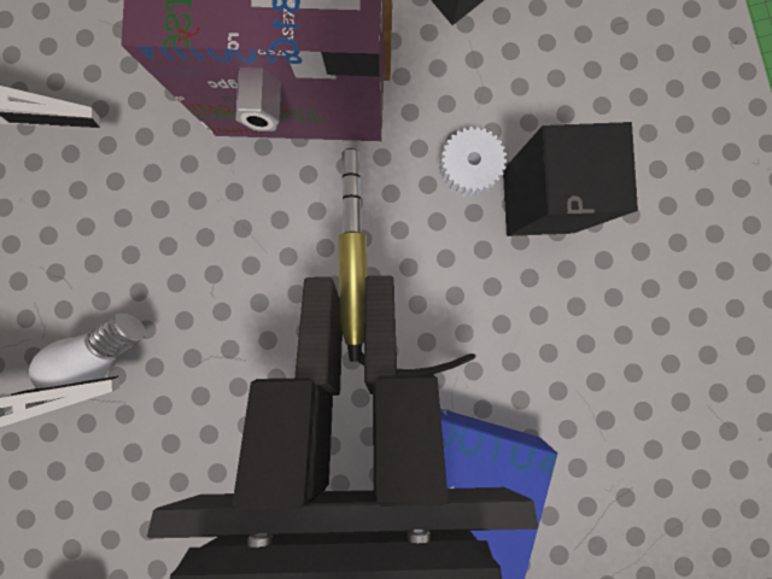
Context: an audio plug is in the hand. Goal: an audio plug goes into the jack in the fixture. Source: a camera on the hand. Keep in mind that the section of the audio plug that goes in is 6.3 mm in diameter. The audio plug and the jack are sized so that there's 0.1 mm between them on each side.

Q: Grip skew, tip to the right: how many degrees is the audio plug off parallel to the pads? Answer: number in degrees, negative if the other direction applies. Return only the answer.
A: 0
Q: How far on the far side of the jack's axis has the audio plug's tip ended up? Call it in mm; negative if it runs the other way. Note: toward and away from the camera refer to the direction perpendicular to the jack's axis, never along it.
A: +2.9
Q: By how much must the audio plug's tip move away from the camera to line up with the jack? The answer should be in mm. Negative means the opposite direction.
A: -2.9
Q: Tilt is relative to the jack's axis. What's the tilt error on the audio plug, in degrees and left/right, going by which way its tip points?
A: 3° left
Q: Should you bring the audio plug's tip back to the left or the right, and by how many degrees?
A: The right, 3°
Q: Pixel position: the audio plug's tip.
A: [350, 151]
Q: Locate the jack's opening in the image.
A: [257, 121]
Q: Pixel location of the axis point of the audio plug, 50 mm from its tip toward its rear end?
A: [353, 293]
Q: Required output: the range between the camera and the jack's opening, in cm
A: 12.2 cm
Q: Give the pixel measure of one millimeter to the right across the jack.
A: 3.4
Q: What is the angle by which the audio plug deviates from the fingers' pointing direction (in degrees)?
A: 23°
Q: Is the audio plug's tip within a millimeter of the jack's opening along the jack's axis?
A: No
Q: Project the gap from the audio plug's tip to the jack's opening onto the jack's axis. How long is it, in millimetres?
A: 3.5 mm
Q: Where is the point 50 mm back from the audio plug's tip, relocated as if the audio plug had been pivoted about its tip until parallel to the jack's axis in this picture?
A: [345, 293]
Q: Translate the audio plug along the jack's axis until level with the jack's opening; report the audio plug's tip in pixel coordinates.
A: [351, 141]
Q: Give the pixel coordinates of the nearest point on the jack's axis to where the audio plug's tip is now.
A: [256, 132]
